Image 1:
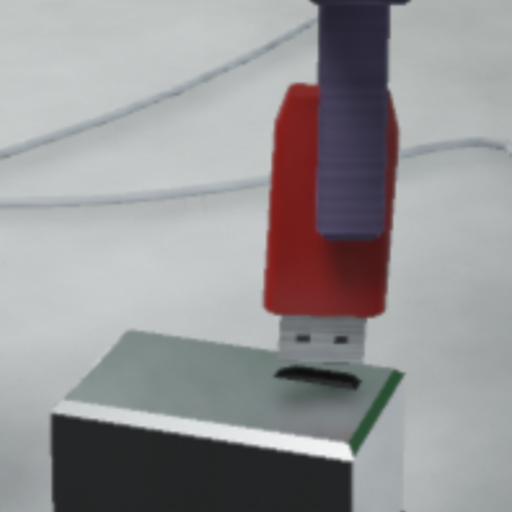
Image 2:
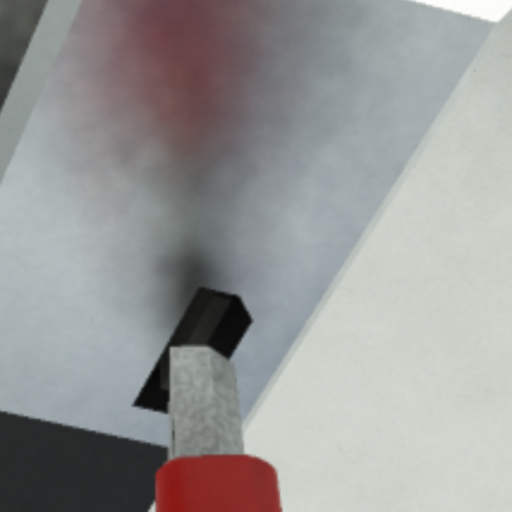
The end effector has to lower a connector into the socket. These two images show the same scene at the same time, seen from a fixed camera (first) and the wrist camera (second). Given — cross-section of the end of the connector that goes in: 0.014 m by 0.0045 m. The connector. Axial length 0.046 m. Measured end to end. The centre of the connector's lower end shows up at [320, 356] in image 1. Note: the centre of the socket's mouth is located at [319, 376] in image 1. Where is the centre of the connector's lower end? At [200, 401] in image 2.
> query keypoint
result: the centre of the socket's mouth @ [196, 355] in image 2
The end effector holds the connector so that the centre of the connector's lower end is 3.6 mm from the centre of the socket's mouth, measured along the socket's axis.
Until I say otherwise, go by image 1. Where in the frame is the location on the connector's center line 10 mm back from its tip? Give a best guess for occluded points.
[324, 300]
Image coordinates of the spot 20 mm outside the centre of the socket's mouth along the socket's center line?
[320, 265]
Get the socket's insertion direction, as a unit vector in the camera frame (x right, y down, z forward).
[-0.04, 0.97, 0.24]
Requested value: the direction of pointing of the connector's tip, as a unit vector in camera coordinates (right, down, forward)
[-0.09, 0.97, 0.22]
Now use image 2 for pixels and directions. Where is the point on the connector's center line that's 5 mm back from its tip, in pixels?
[207, 471]
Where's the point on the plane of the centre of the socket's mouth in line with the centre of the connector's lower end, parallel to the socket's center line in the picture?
[196, 356]
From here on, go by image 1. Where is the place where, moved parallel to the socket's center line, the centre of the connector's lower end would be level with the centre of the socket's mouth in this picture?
[320, 376]
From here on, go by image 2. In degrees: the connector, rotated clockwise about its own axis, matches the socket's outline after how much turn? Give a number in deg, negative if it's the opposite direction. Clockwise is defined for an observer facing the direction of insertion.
20
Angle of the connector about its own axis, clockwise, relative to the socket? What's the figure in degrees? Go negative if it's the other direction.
-20
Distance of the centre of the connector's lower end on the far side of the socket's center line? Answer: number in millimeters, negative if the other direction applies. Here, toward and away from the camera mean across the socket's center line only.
0.2
